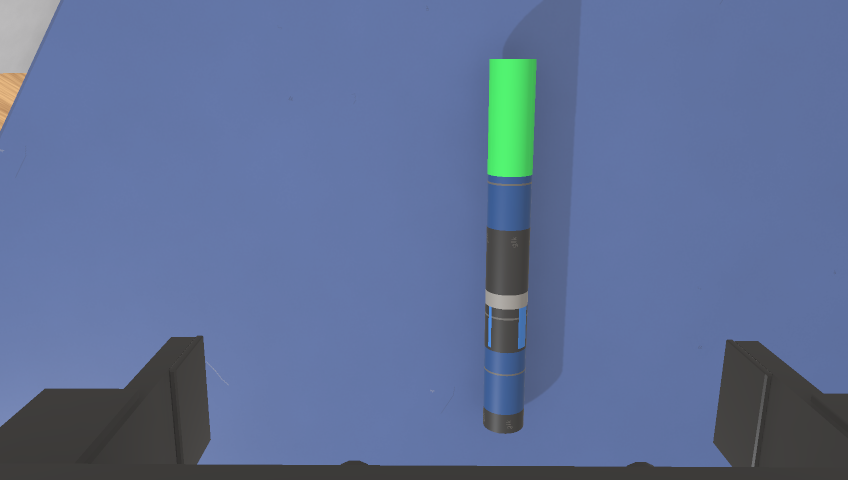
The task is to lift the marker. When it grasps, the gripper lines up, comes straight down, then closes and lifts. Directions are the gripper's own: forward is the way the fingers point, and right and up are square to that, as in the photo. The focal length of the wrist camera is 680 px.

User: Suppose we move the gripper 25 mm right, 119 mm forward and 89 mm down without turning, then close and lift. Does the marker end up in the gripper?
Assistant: No.

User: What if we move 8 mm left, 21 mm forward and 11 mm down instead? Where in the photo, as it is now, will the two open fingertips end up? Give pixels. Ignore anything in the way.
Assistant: (203, 388) and (641, 391)
